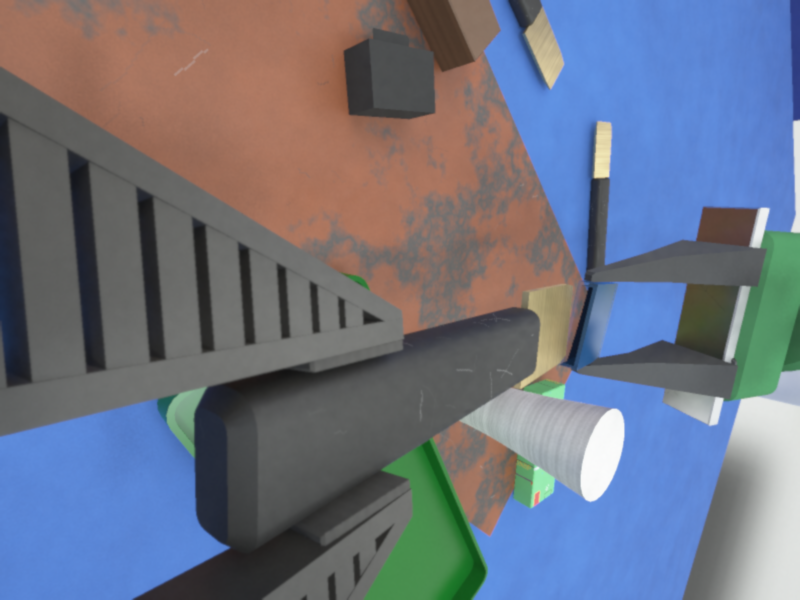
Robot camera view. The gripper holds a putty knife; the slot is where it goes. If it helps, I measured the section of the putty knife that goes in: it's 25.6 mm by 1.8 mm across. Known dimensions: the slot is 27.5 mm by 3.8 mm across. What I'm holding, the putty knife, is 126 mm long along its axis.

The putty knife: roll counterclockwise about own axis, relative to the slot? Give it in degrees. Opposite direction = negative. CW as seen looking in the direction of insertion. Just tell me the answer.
6

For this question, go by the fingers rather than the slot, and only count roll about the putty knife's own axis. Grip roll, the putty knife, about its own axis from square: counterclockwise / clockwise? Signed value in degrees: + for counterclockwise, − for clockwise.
-8

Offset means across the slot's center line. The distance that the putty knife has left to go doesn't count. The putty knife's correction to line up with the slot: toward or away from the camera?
Toward

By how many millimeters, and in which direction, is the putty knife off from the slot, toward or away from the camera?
1 mm away from the camera

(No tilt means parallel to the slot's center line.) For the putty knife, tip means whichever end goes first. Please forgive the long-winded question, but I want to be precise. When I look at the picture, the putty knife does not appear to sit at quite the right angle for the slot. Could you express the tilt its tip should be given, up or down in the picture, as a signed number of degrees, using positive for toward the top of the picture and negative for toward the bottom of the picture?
-3°

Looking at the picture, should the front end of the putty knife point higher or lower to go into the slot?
lower

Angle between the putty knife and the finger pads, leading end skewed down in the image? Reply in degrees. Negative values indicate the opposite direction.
-1

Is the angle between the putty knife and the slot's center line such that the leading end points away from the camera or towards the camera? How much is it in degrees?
Away, 1°

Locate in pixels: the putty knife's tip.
[568, 320]

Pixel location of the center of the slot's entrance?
[577, 326]

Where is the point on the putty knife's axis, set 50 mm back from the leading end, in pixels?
[508, 346]

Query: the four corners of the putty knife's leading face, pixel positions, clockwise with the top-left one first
[570, 285], [573, 286], [565, 354], [562, 354]

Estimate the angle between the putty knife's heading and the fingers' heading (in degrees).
2°

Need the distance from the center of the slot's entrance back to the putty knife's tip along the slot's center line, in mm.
3 mm

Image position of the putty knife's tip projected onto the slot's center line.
[574, 326]

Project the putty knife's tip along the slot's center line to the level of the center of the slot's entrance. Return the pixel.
[570, 319]
